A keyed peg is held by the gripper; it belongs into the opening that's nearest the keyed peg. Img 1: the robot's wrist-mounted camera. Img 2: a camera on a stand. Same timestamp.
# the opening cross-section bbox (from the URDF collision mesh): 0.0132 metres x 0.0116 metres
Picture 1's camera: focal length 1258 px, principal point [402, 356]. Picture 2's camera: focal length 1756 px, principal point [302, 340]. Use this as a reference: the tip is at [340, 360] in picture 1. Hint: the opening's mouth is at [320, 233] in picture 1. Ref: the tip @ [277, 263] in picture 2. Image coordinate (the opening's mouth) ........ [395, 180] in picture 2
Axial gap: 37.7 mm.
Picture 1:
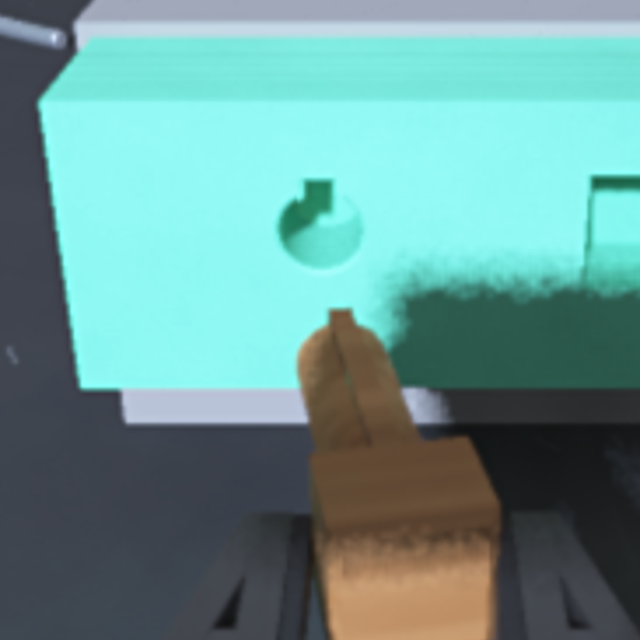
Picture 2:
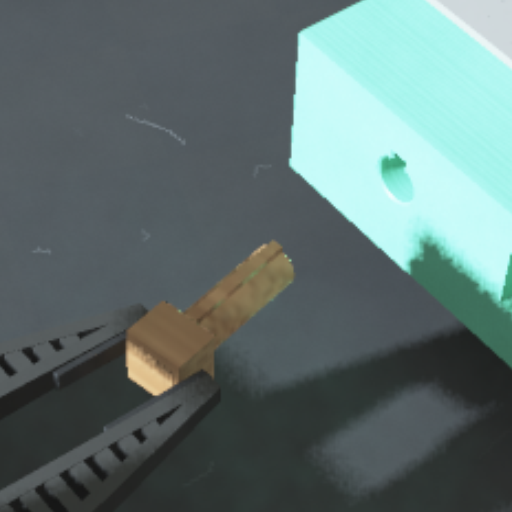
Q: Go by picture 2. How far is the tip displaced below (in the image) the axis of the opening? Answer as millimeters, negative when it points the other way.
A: 2.9
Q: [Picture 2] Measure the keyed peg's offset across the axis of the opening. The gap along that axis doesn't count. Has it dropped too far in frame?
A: Yes
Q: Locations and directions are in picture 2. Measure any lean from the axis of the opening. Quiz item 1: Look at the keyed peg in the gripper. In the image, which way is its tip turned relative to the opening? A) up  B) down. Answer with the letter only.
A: A
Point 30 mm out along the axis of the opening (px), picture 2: [291, 239]
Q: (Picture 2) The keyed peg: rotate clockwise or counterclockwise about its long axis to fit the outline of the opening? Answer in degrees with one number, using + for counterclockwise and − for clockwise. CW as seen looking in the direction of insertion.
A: 0
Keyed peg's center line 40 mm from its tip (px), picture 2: [150, 372]
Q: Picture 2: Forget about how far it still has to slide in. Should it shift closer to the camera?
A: No
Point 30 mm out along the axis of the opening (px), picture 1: [305, 337]
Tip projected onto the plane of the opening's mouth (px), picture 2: [408, 187]
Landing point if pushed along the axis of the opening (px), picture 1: [352, 224]
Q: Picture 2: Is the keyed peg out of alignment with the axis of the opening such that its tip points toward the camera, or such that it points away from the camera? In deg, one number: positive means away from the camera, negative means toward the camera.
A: 7
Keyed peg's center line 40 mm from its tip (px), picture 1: [415, 591]
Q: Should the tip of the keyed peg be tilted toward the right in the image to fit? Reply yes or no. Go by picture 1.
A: yes
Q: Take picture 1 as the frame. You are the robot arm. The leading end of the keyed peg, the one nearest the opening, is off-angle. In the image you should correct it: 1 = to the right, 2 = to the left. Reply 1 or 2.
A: 1
